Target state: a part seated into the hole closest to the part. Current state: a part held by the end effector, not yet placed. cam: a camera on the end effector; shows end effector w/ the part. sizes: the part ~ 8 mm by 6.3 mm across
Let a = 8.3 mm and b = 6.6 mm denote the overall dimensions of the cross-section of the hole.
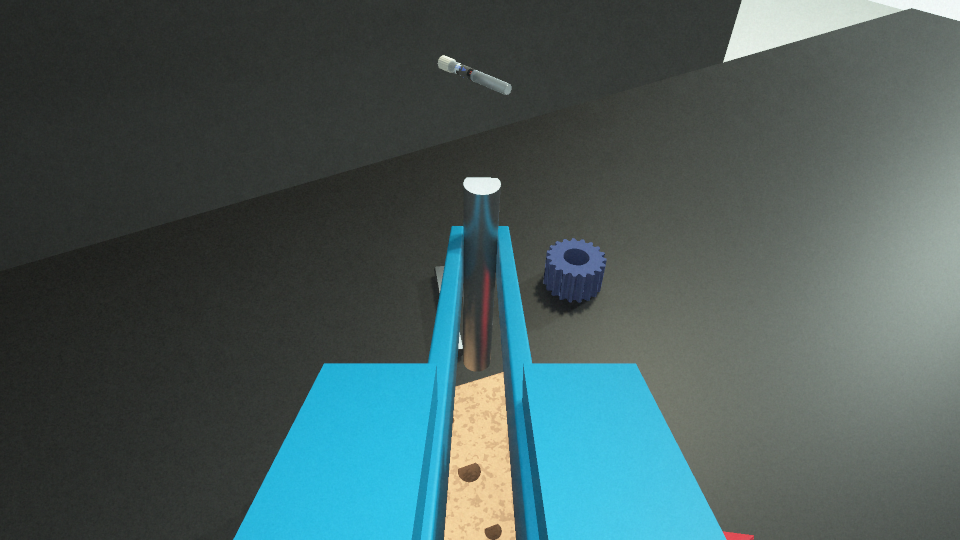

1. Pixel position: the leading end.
[476, 360]
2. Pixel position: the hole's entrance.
[469, 471]
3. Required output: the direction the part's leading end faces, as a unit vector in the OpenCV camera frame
[-0.02, 0.73, 0.69]
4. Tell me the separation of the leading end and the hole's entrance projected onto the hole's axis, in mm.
61 mm
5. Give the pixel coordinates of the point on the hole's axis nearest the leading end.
[470, 362]
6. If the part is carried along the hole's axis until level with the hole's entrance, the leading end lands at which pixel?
[474, 468]
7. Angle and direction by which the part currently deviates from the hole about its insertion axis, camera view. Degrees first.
21° clockwise
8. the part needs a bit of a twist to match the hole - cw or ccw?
ccw
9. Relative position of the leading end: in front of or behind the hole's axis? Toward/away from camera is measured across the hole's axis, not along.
behind
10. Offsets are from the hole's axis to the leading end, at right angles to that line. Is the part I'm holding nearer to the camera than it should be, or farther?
It's farther than it should be.
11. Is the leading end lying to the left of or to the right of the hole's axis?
right
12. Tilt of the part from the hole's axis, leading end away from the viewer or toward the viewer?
away
